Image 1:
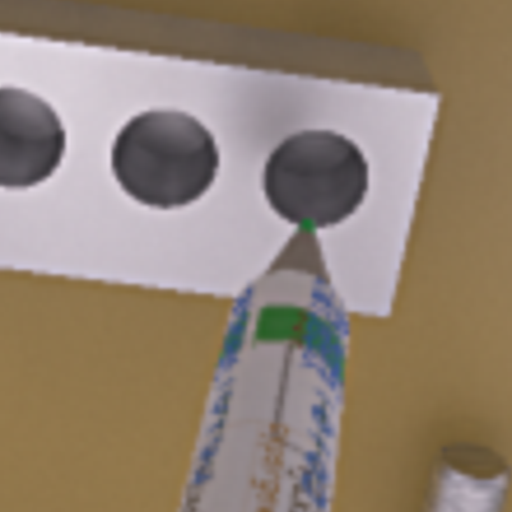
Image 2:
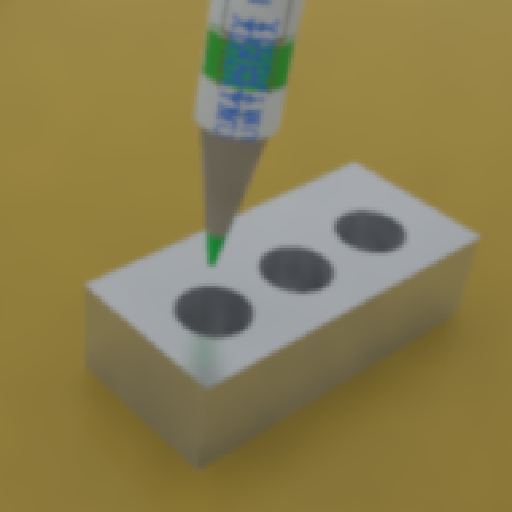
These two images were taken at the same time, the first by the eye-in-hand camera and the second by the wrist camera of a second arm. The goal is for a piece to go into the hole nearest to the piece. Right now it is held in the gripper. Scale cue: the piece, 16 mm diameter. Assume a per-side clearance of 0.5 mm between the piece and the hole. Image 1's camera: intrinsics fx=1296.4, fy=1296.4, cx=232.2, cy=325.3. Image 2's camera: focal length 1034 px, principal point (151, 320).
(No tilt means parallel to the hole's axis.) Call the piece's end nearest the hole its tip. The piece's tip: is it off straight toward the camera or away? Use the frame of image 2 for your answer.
Toward, by 7°.

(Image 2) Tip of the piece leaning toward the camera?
Yes

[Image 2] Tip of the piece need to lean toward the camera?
No

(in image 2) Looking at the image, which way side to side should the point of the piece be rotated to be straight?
Right

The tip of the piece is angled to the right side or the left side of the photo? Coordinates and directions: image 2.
It is angled to the left side.

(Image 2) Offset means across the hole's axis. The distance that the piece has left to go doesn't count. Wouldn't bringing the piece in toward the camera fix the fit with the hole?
Yes

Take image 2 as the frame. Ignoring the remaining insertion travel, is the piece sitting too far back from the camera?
Yes.

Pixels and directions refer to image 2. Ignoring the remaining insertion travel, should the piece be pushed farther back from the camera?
No.

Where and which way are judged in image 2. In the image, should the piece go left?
No

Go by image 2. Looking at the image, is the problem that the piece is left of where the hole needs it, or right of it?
It's left of it.

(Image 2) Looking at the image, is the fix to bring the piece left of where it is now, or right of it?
The fix is to bring it right.
